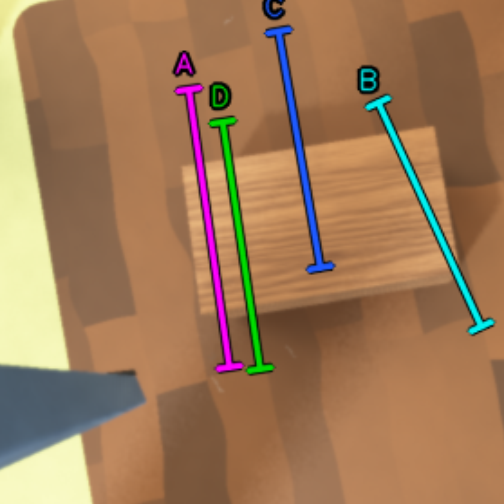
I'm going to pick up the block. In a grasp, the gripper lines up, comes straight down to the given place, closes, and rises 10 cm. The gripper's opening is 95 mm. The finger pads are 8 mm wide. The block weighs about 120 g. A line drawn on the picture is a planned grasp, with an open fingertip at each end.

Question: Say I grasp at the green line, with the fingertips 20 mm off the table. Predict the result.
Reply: It's held firmly, and lifts cleanly.
